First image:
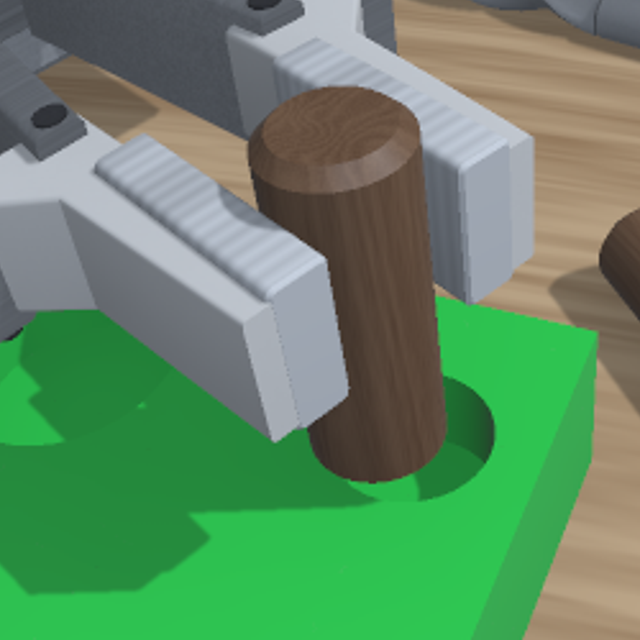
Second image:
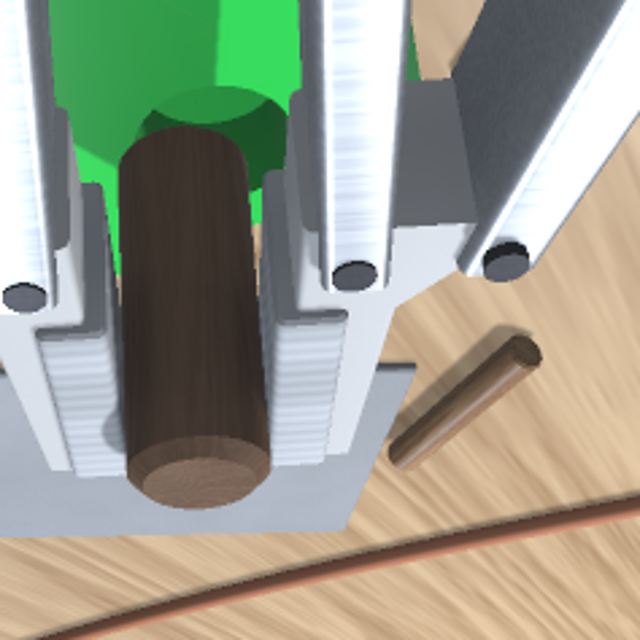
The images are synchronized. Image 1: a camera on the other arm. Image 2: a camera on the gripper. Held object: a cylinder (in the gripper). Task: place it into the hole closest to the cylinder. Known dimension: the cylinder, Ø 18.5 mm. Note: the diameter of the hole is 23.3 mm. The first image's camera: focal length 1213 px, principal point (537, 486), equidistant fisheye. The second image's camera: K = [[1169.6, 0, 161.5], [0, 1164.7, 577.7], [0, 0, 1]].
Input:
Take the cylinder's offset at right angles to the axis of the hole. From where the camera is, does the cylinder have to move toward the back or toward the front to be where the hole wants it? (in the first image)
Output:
back
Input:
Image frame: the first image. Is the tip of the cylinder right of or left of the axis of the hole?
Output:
Left
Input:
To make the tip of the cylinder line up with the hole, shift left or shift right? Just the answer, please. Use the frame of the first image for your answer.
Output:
Right
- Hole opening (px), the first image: (411, 434)
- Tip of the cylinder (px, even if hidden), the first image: (379, 437)
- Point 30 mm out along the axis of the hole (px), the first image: (390, 273)
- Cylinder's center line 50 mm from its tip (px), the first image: (332, 134)
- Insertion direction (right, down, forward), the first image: [0.00, 0.61, 0.80]
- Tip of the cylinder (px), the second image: (181, 162)
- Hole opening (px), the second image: (214, 147)
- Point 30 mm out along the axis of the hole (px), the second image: (226, 323)
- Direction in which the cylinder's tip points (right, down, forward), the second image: [-0.04, -0.93, 0.37]
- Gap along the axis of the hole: 3 mm
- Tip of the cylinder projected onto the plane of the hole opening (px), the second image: (180, 146)
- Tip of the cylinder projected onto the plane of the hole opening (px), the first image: (381, 451)
